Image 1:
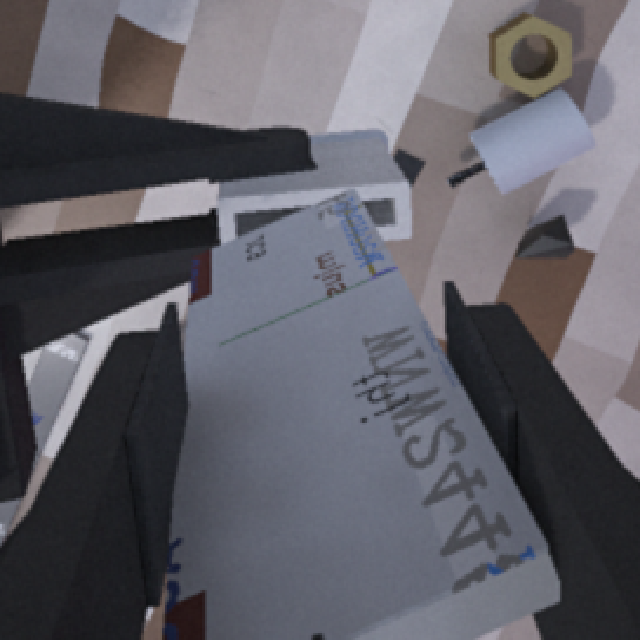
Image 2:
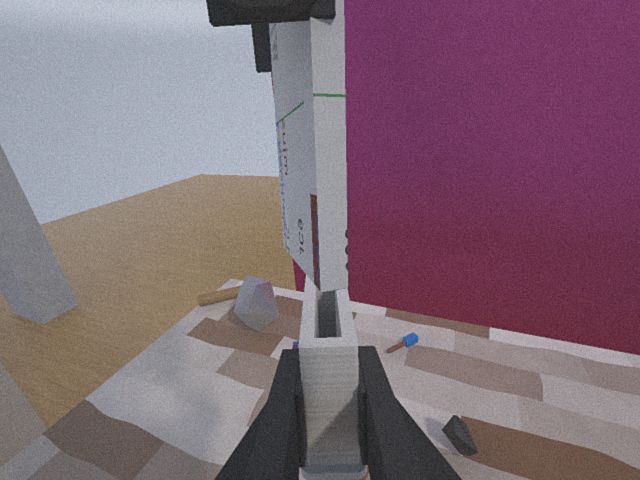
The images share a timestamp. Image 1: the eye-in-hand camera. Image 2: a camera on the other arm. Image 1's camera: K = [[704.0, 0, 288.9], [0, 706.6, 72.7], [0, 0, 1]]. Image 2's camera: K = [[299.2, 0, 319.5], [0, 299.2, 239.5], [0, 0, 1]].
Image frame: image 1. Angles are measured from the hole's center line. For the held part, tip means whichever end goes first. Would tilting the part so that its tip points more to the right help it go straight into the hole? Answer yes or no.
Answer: yes
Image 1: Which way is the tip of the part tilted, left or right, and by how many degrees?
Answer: Left, 3 degrees
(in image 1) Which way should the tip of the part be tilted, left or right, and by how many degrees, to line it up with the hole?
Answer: Right, 3 degrees
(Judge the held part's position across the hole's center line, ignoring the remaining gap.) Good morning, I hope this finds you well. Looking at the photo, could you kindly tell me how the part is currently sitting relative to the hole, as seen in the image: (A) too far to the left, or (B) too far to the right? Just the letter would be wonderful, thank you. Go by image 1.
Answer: A
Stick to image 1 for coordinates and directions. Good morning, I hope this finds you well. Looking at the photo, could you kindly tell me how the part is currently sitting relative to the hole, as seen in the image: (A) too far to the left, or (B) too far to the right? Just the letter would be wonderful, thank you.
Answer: A
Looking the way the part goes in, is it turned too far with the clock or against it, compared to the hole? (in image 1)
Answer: Against it
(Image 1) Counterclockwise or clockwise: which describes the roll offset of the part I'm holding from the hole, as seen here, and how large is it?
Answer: Counterclockwise, 18°.
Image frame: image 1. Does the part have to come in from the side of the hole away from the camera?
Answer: No
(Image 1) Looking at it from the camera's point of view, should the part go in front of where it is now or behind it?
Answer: behind
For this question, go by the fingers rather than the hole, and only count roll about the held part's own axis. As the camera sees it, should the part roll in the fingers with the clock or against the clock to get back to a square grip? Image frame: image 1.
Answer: with the clock
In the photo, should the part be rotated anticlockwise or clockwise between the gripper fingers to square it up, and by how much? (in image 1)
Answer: It should be rotated 18° clockwise between the fingers.
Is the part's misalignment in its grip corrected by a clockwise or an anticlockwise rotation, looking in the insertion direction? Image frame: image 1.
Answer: Clockwise
